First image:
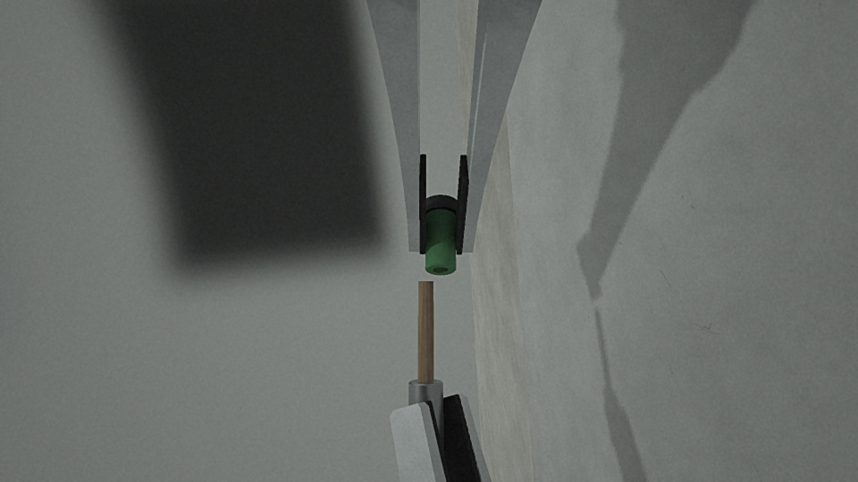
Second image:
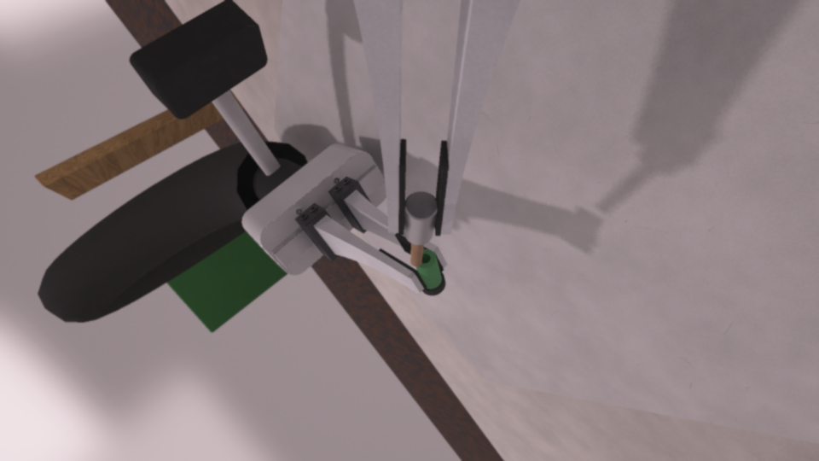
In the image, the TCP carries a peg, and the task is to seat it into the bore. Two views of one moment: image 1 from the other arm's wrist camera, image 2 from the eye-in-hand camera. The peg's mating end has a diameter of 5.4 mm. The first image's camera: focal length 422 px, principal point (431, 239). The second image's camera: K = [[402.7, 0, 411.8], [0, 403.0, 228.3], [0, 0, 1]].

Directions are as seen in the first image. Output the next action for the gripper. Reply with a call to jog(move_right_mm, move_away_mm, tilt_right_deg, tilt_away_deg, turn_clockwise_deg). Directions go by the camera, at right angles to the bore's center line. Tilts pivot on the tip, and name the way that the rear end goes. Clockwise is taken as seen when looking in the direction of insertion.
jog(5.2, 0.0, -1, -16, 0)
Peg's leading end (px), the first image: (425, 281)
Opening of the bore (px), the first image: (440, 270)
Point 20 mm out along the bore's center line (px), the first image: (440, 325)
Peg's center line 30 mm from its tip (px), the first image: (425, 370)
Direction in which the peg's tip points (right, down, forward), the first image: [0.00, -0.98, 0.17]
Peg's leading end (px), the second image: (416, 261)
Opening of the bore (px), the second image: (424, 258)
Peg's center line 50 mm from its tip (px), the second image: (420, 213)
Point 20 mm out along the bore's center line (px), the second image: (417, 235)
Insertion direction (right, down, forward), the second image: [0.19, 0.57, 0.80]
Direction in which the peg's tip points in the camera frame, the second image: [-0.02, 0.42, 0.91]
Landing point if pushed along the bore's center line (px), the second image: (417, 265)
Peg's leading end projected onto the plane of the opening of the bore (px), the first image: (426, 270)

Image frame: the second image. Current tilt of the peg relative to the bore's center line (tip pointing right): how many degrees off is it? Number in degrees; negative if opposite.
-8.7

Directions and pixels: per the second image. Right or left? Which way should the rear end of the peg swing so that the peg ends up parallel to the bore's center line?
Left
